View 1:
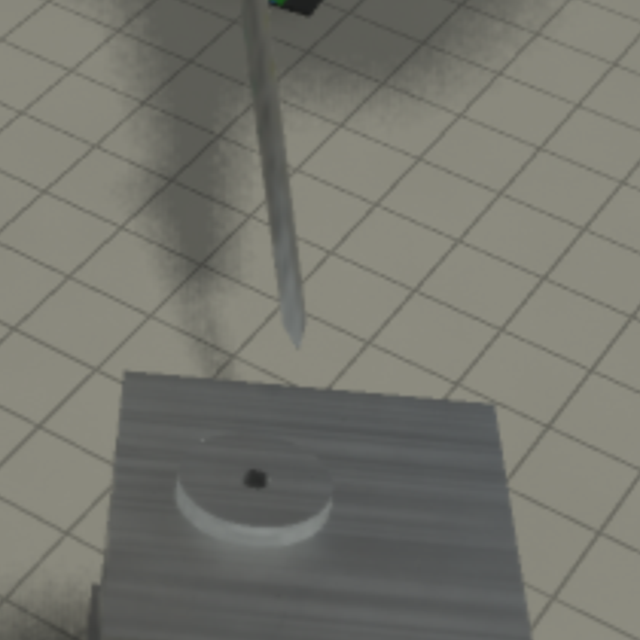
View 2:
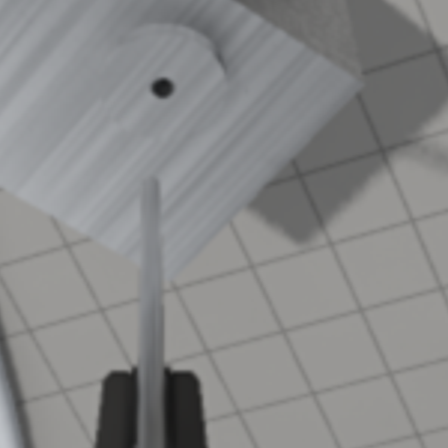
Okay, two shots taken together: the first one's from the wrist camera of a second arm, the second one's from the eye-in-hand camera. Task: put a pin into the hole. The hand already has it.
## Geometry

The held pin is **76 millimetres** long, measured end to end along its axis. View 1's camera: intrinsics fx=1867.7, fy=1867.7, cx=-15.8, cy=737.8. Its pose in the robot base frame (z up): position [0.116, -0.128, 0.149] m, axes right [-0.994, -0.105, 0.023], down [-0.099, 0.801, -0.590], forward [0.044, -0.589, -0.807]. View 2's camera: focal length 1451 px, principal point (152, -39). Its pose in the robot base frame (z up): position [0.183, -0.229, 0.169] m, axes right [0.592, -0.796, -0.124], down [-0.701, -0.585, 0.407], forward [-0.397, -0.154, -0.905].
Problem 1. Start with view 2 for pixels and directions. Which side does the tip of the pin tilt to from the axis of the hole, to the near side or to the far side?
far side
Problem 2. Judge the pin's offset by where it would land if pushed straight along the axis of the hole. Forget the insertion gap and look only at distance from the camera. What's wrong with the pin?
Too far from the camera.
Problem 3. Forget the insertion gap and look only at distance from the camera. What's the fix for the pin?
Move it toward the camera.
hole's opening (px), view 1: (255, 479)
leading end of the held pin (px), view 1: (298, 348)
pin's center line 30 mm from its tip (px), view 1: (265, 91)
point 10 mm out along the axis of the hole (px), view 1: (269, 399)
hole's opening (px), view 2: (163, 88)
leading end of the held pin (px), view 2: (150, 175)
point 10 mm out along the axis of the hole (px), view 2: (163, 134)
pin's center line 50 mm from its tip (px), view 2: (151, 379)
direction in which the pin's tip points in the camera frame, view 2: [0.00, -0.20, 0.98]
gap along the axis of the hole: 16.7 mm
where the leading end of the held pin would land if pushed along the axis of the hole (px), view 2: (150, 95)
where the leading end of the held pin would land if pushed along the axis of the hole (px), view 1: (272, 484)
